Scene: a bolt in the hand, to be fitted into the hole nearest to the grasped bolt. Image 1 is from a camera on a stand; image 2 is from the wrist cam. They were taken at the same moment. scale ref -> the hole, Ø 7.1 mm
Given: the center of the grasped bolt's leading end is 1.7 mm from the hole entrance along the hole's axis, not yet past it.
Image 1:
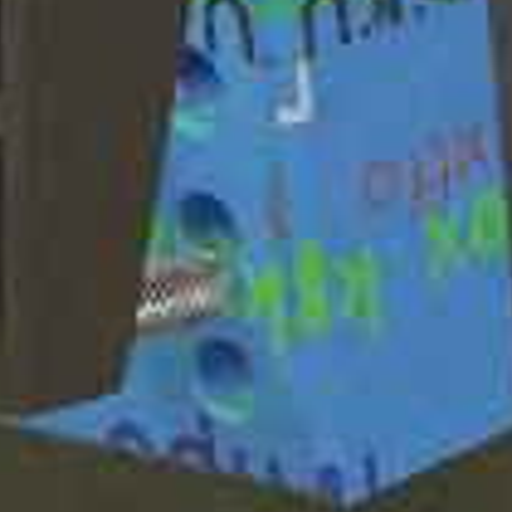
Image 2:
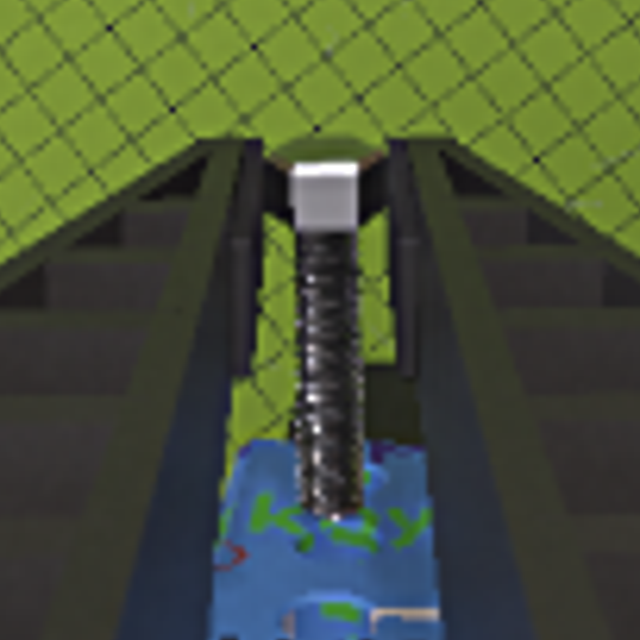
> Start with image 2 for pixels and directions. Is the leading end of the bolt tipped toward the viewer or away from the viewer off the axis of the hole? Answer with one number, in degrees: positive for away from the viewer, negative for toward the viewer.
6

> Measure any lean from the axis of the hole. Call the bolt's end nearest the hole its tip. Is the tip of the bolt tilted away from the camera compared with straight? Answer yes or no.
yes

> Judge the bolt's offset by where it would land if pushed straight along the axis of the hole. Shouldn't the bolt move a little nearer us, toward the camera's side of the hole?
Yes
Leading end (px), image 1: [204, 283]
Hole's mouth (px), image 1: [207, 236]
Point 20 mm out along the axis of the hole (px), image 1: [38, 307]
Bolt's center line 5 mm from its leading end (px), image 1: [163, 295]
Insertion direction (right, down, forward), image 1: [0.61, -0.36, 0.71]
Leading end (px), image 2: [332, 503]
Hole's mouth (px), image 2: [338, 540]
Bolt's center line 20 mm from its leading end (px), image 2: [327, 287]
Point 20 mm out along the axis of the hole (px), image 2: [340, 310]
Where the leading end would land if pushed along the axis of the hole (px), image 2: [332, 522]
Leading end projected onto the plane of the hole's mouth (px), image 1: [218, 277]

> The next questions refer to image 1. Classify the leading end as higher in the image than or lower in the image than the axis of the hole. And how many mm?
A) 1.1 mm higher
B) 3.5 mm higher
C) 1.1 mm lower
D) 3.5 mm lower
D
